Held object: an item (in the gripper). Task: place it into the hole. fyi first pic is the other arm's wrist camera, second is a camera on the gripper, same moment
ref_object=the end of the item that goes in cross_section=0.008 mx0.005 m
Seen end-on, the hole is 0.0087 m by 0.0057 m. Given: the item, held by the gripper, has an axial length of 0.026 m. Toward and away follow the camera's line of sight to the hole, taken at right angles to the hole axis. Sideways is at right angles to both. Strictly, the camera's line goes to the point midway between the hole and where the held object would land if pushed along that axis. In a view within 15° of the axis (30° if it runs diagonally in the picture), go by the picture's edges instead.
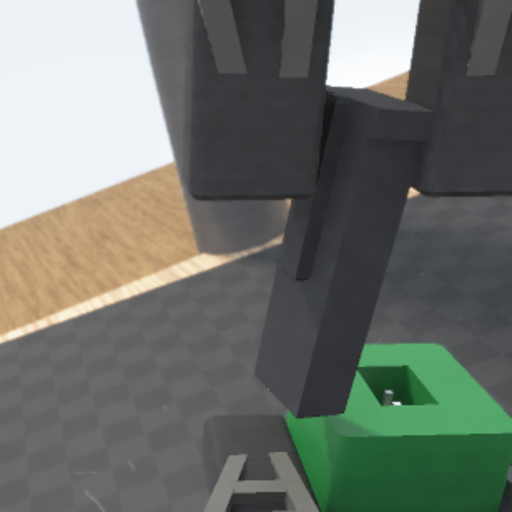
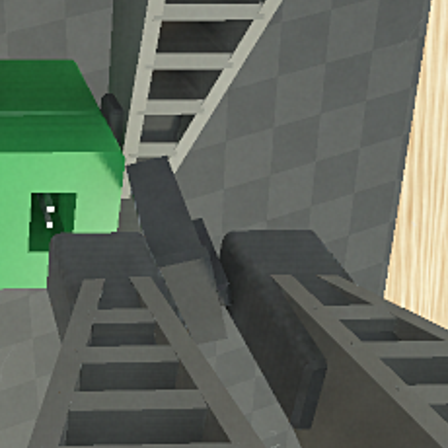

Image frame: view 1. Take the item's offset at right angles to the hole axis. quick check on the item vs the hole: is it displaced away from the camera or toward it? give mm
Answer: toward the camera, 9.4 mm
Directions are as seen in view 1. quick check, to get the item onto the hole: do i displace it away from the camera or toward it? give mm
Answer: away from the camera, 9.4 mm
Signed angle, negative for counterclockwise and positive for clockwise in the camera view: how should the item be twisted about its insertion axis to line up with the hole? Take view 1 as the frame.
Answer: 18°
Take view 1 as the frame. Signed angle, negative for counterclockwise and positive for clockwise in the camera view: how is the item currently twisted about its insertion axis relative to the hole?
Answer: -18°
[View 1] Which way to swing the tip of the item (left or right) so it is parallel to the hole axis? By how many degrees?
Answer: right, 7 degrees
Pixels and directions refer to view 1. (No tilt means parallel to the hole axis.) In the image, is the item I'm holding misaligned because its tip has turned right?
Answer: No
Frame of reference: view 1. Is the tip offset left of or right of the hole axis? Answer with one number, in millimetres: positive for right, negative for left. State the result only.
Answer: -8.9
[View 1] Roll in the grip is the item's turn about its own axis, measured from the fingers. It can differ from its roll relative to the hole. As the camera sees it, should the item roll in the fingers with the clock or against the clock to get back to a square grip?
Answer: with the clock
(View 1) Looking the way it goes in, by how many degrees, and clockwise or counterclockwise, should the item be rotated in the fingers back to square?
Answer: It should be rotated 18° clockwise back to square.
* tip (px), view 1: (296, 395)
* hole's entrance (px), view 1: (395, 384)
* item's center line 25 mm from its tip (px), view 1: (368, 112)
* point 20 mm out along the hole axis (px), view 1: (429, 183)
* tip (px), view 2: (152, 188)
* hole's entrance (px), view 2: (51, 223)
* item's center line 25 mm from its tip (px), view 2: (188, 298)
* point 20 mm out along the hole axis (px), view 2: (80, 316)
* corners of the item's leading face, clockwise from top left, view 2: (124, 164), (166, 154), (179, 211), (138, 221)
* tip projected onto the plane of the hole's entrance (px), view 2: (147, 180)
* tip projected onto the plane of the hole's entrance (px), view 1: (294, 416)
